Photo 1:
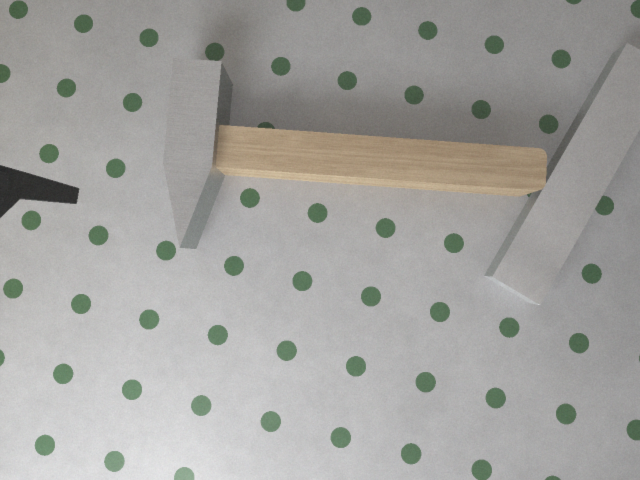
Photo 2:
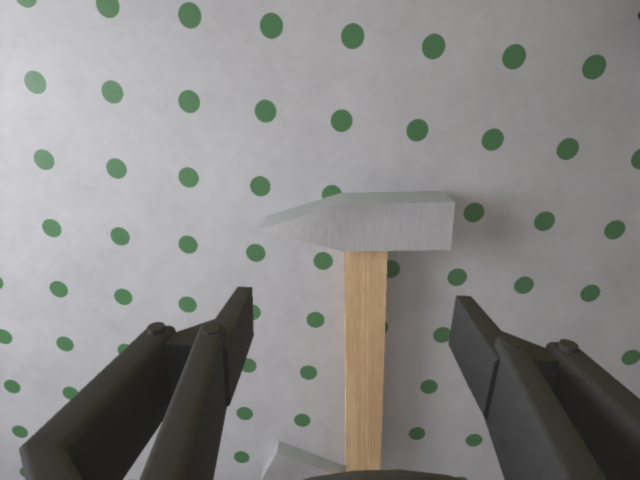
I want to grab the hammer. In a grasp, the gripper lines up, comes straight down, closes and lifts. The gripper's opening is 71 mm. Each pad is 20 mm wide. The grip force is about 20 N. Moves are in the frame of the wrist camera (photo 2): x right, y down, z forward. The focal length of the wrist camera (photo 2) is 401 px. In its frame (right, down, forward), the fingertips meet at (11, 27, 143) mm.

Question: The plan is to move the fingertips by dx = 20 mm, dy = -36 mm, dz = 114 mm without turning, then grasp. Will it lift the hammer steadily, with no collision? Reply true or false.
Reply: false

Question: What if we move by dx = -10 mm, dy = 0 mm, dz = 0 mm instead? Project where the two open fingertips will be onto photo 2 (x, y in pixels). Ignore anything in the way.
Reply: (226, 312) and (425, 320)

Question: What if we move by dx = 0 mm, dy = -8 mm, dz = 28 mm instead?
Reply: (264, 282) and (430, 289)
